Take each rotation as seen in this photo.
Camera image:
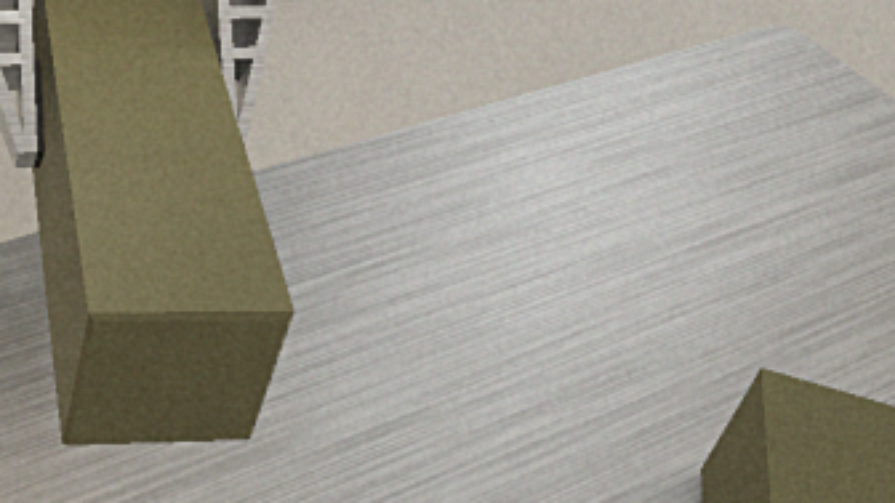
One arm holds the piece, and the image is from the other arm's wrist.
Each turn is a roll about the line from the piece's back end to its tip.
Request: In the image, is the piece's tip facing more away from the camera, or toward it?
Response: Toward
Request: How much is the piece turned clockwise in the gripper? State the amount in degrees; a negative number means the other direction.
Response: 5
